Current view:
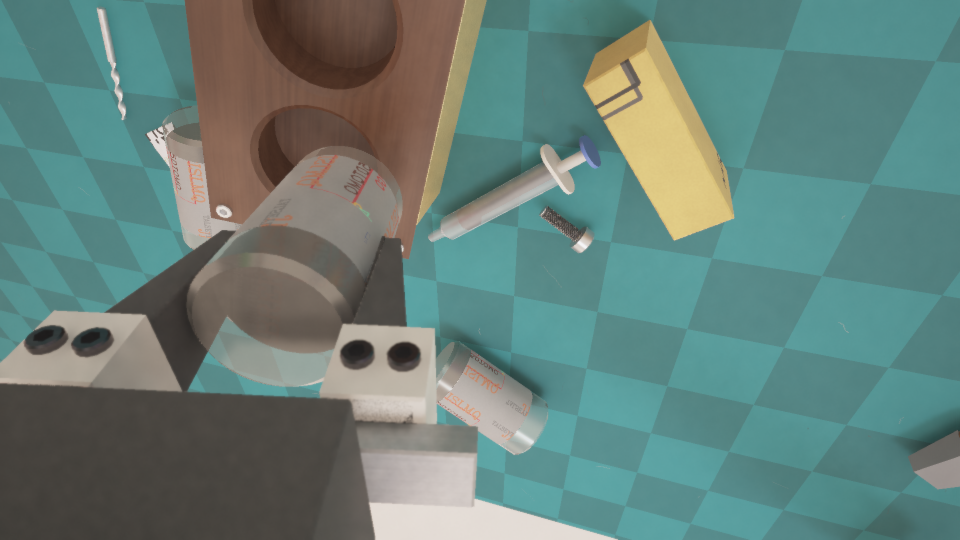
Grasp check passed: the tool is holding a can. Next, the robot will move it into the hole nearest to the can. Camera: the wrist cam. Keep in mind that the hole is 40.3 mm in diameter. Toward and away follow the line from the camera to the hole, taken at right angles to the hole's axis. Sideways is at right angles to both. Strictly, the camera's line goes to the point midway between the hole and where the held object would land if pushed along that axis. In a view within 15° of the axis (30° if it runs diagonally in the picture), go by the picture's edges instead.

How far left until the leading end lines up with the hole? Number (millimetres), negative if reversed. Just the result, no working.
12.7

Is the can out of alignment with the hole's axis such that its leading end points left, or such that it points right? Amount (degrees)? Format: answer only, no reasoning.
5° right

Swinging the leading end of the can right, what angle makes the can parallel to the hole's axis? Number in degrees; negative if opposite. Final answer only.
-5

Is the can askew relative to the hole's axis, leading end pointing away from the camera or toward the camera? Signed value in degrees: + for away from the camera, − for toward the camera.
9

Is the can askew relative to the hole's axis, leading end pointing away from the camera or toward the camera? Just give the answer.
Away
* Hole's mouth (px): (317, 166)
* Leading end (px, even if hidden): (347, 198)
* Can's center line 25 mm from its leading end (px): (326, 235)
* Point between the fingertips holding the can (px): (316, 254)
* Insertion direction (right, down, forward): [0.03, -0.67, 0.74]

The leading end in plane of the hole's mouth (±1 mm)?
No
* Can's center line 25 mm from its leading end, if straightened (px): (328, 248)
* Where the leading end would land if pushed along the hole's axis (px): (358, 170)
